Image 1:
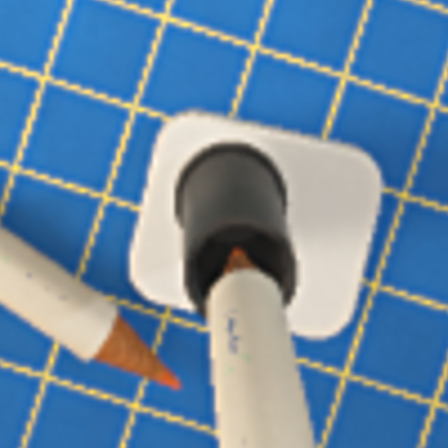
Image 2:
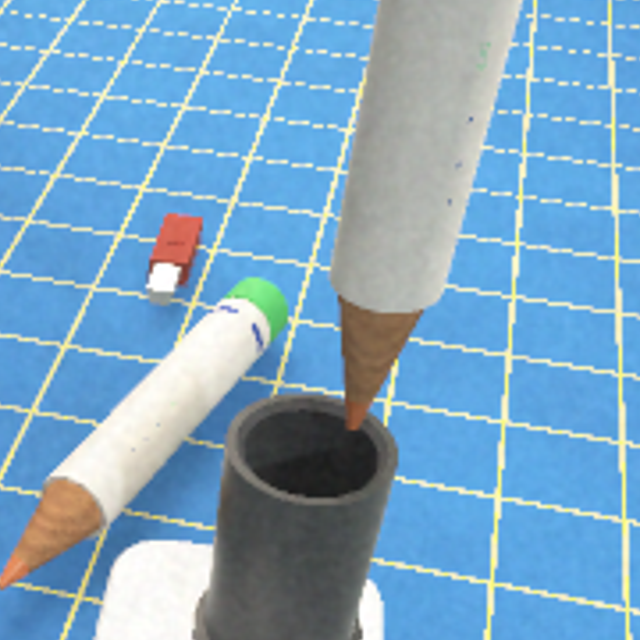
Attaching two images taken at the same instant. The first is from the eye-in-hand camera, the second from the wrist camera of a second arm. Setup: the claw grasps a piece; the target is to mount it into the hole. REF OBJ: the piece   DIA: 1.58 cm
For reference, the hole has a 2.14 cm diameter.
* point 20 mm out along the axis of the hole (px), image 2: (332, 338)
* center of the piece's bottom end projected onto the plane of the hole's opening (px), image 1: (236, 247)
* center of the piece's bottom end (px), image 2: (352, 427)
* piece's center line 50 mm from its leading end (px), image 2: (425, 107)
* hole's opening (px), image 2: (311, 446)
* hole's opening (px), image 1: (240, 273)
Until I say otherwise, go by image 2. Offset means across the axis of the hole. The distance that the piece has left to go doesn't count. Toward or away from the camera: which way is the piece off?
Away from the camera
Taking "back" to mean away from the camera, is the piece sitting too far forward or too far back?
too far back
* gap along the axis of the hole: 2.7 mm
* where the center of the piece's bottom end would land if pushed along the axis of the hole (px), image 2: (349, 441)
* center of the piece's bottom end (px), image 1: (237, 252)
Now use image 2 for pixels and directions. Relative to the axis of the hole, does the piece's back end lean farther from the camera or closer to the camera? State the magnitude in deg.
0°
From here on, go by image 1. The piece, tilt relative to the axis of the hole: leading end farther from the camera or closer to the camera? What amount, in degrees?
0°
